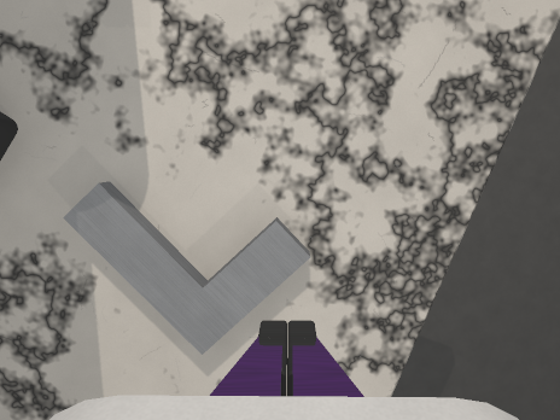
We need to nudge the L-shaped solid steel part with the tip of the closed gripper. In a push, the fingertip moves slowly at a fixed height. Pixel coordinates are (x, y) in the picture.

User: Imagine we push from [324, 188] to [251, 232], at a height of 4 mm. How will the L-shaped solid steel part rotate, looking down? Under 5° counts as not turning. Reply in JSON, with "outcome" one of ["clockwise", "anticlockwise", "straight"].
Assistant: {"outcome": "straight"}
